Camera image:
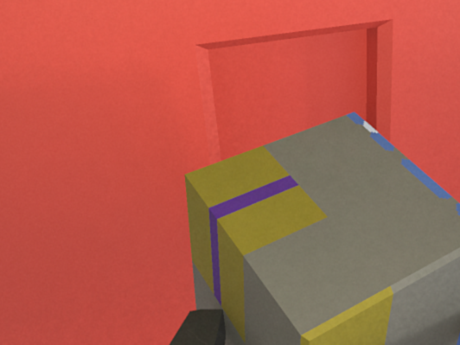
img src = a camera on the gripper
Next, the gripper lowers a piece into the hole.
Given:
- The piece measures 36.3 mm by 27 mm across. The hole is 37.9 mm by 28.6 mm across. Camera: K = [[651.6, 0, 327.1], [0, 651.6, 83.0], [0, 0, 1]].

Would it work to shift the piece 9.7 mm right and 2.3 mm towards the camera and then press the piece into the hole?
Not yet. Tilt the piece's back end 17 degrees left and 12 degrees towards the camera, pivoting on its leading end. Then make that move, and guide it straight in.
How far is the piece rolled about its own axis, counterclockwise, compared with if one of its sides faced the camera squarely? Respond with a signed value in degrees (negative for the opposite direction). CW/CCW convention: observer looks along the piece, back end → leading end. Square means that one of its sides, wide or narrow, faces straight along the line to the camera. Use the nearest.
-26
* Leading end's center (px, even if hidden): [272, 230]
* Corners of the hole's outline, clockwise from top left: [209, 54], [381, 31], [378, 211], [231, 240]
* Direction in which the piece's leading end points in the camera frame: [-0.56, -0.49, 0.67]
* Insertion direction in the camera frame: [-0.26, -0.45, 0.85]
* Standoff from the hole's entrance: 16.3 mm
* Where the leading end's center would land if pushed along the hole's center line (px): [254, 171]
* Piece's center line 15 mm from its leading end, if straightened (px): [293, 302]
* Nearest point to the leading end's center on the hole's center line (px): [327, 196]
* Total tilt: 21 degrees
